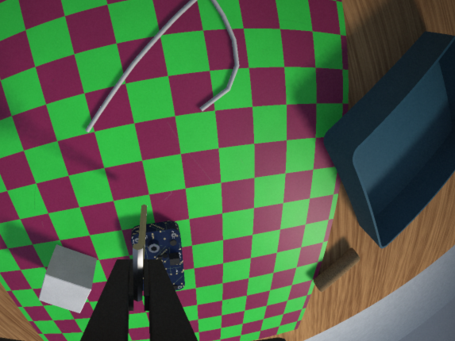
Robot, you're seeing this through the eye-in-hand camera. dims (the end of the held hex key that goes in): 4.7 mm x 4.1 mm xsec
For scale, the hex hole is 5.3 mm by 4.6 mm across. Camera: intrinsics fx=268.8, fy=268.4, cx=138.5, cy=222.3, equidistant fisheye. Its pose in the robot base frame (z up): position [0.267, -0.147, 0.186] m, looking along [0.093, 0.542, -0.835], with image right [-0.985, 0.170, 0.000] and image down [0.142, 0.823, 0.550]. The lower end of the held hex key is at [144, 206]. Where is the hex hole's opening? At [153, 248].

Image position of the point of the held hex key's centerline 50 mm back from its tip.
[141, 250]
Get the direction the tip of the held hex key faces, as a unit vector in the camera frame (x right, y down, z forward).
[0.05, -0.55, 0.84]
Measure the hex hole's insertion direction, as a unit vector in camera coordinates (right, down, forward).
[0.00, -0.55, 0.84]
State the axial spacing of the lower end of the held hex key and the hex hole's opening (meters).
0.0002 m
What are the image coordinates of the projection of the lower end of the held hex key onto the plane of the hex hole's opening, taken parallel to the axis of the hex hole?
[144, 206]
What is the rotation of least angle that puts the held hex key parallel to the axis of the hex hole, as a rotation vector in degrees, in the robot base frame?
[-1, -3, 0]
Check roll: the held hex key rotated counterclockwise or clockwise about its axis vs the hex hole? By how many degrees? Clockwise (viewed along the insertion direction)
Can't tell exactly from this view: somewhere between 16.0° clockwise and 35.0° counterclockwise. A closer look or another angle would help.
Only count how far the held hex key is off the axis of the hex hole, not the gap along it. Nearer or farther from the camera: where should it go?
farther
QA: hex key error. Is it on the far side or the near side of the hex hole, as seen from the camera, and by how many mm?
Near side, 39.2 mm
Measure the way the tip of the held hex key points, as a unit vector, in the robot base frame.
[-0.05, 0.01, -1.00]
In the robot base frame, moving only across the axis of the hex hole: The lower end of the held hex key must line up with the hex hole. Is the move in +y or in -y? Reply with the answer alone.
+y
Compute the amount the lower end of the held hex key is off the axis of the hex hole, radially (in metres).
0.0396 m
